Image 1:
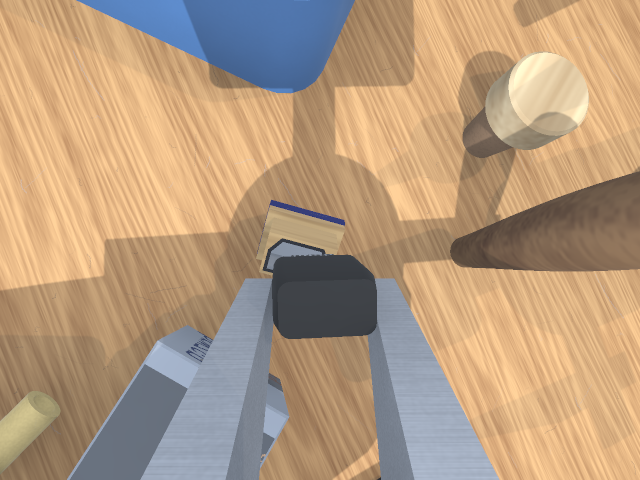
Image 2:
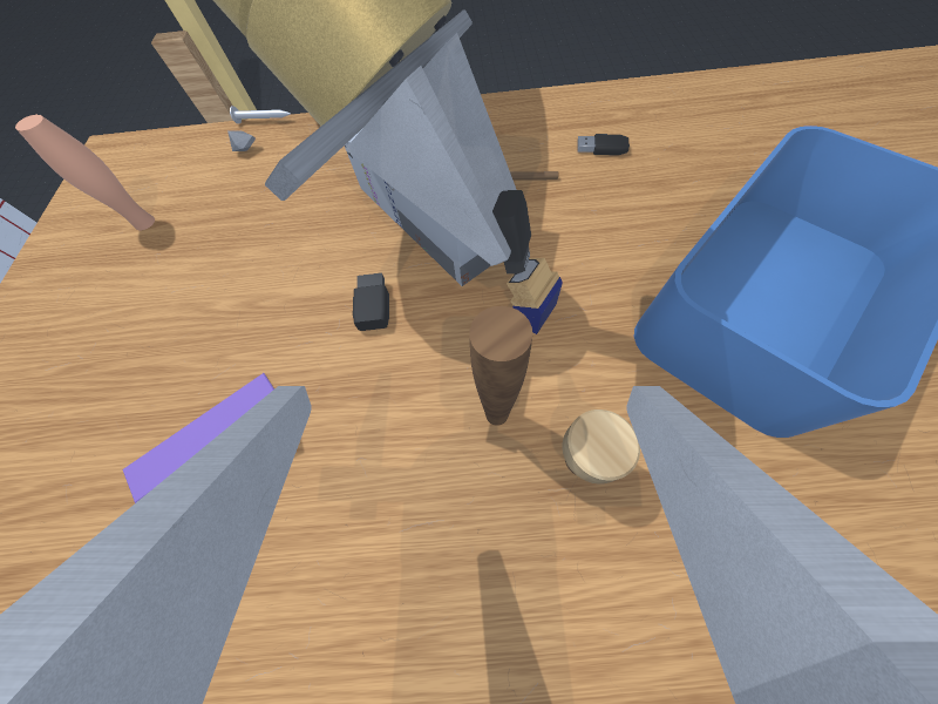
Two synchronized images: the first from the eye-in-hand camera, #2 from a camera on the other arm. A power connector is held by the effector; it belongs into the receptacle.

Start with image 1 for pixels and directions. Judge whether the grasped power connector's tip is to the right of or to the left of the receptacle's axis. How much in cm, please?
Right, 0.41 cm
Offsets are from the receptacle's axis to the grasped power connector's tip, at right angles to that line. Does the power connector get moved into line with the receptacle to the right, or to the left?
left
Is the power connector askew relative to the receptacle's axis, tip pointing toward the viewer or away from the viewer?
Away
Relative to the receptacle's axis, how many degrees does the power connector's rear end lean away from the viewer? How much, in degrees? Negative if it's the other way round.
-18
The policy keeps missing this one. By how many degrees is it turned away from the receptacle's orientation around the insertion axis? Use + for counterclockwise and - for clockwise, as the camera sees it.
17°
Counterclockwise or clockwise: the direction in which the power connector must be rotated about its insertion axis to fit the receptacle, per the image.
clockwise
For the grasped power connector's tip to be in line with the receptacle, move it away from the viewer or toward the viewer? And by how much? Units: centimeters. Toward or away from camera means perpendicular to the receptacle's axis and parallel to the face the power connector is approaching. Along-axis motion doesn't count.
Away, 0.18 cm
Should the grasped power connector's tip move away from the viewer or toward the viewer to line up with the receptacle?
Away
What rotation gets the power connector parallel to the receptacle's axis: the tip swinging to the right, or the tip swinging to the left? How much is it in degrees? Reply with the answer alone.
Right, 4°
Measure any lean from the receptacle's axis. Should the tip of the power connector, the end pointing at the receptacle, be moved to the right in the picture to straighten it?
Yes
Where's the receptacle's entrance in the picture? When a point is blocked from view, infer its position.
(297, 261)
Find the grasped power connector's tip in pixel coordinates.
(312, 271)
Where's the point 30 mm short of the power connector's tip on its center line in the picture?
(325, 303)
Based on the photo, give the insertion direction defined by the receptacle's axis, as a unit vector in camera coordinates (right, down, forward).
[0.00, -0.41, 0.91]
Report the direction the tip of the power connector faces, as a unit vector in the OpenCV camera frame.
[-0.10, -0.12, 0.99]
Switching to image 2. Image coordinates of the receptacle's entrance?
(525, 270)
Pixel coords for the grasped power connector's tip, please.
(519, 263)
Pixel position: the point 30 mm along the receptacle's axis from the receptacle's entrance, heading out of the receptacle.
(499, 221)
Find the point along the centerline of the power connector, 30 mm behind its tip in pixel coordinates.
(508, 211)
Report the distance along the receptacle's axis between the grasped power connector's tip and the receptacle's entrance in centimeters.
0.84 cm
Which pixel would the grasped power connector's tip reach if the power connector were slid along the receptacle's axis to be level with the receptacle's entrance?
(525, 275)
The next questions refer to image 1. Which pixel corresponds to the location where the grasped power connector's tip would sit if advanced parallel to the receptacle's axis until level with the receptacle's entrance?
(313, 256)
